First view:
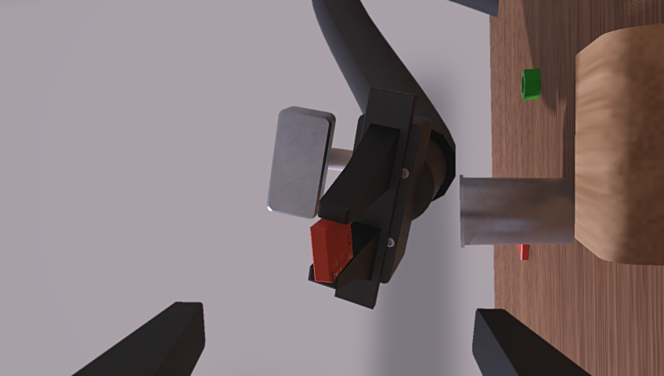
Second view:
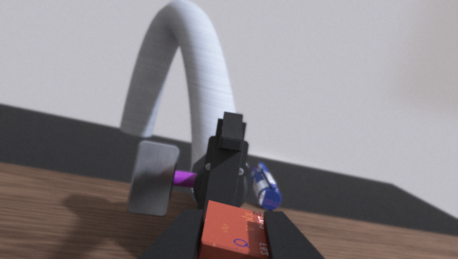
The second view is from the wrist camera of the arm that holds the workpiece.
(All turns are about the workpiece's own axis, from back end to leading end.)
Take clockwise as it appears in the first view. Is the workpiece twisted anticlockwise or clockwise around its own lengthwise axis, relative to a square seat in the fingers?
Anticlockwise

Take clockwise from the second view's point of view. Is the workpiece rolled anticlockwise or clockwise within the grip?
Clockwise

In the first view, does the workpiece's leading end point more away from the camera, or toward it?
Toward
